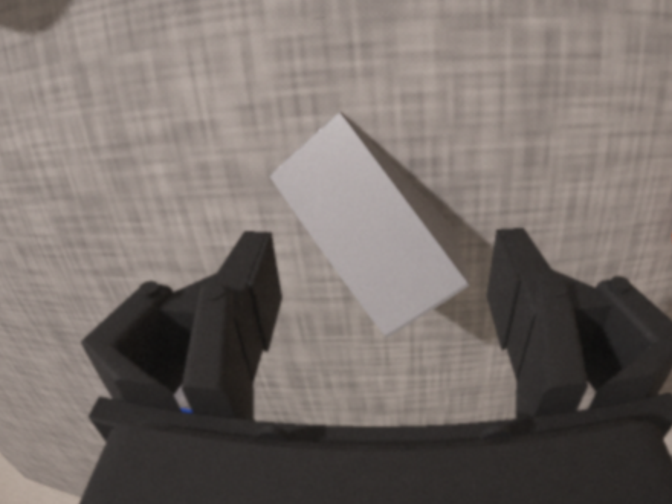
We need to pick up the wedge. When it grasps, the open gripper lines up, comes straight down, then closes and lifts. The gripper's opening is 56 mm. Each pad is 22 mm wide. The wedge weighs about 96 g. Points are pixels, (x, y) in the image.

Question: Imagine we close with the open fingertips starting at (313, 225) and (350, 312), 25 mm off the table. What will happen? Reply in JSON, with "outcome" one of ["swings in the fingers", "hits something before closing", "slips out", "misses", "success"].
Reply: {"outcome": "slips out"}
